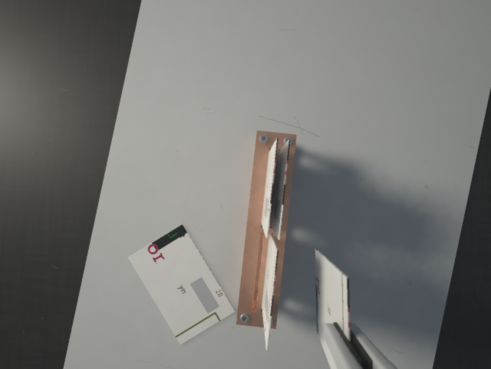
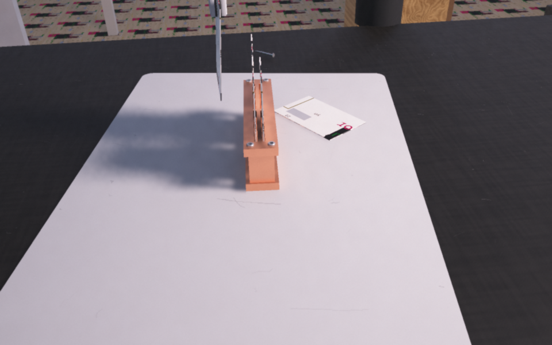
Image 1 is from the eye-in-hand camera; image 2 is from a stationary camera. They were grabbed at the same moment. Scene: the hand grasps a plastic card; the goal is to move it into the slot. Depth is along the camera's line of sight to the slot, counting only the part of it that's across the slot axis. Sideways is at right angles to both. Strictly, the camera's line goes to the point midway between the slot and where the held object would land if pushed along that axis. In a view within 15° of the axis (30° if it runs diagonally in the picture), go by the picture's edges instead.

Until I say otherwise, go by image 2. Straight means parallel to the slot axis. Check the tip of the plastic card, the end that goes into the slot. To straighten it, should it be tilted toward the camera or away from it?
Toward the camera
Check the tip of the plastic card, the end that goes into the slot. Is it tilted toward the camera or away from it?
Away from it
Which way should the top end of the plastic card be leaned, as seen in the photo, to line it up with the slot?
Left
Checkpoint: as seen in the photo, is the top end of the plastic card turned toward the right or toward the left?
right
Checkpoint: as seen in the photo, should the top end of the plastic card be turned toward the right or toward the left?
left
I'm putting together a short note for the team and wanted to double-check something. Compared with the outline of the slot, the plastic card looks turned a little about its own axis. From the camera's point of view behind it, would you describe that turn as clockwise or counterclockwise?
Counterclockwise
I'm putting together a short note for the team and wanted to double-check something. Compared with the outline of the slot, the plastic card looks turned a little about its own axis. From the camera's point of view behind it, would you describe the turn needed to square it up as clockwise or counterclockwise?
Clockwise
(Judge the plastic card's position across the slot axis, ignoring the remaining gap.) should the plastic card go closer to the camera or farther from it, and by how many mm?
closer to the camera, 6 mm
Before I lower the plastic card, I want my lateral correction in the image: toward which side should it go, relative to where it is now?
The right.
